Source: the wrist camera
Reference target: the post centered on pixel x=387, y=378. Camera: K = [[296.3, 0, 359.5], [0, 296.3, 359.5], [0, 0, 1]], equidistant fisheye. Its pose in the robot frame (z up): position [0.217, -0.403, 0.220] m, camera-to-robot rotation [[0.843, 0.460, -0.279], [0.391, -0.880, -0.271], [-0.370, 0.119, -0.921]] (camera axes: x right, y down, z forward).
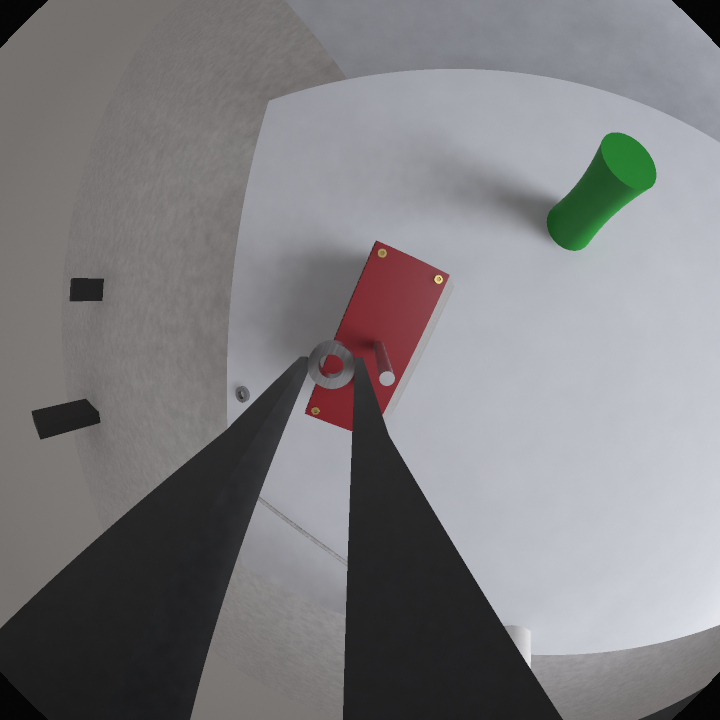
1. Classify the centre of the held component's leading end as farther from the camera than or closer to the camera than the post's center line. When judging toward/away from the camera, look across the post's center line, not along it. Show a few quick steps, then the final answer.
Leading end at (332, 362), post at (387, 378)
Gap along the axis ≈ 3.3 mm
Pushed straight on, it lands at (332, 359)
Its miss has a component of 20.0 px closer to the camera
Scale that way ≈ 2.34 px/mm
Offset = 20.0 / 2.34 = 8.5 mm
So: closer
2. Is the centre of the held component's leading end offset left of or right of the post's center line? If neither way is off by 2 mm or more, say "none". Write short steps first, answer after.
Leading end at (332, 362), post at (387, 378)
Gap along the axis ≈ 3.3 mm
Pushed straight on, it lands at (332, 359)
Its miss has a component of 54.0 px left
Scale that way ≈ 2.48 px/mm
Offset = 54.0 / 2.48 = 21.8 mm
So: left
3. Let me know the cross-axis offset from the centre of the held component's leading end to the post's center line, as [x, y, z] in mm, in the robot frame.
[21.4, 1.1, -9.5]
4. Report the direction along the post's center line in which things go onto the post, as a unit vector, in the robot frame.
[-0.41, 0.00, -0.91]
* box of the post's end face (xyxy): [379, 371, 394, 385]
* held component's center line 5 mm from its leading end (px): (331, 366)
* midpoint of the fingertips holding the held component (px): (331, 363)
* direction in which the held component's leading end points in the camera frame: [-0.01, -0.30, 0.96]
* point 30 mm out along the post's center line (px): (395, 412)
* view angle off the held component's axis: 18°
